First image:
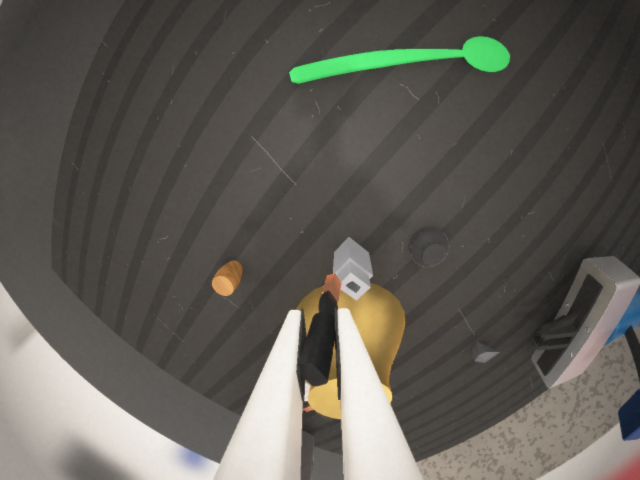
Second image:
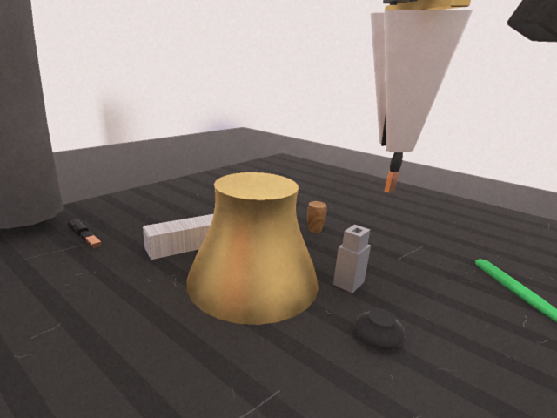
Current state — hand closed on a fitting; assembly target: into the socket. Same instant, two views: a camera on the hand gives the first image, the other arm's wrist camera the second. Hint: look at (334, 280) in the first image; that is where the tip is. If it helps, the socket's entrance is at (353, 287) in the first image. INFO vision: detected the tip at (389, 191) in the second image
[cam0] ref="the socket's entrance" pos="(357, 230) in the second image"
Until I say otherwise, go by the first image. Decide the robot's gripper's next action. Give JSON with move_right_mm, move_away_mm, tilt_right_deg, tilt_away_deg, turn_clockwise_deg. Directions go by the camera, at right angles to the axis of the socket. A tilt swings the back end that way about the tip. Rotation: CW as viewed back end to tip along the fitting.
{"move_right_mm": 10.1, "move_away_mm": 23.0, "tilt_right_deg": 4, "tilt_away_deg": 4, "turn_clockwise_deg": -18}
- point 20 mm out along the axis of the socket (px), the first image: (354, 307)
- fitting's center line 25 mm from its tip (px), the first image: (327, 310)
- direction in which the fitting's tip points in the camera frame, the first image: [0.16, -0.34, 0.93]
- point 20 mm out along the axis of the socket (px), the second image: (361, 205)
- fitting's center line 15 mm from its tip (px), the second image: (394, 172)
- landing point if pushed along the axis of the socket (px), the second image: (382, 225)
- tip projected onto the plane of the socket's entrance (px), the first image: (336, 253)
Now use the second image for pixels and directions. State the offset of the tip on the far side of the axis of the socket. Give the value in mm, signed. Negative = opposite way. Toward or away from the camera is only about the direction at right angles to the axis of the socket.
+18
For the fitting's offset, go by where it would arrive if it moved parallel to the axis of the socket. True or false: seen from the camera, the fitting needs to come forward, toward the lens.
True
